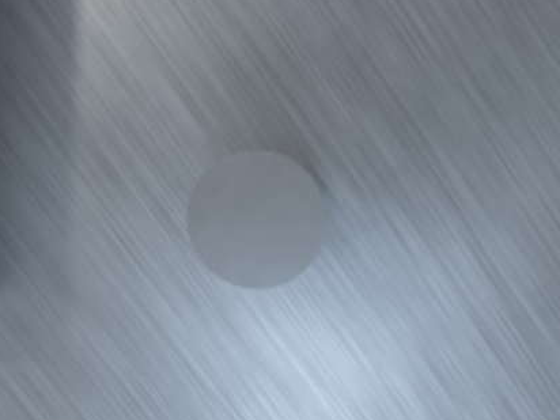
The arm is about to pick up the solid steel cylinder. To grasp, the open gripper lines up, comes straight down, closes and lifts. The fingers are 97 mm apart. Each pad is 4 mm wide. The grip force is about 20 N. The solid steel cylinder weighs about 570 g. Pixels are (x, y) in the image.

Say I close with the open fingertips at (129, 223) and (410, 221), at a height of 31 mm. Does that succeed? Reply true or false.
true
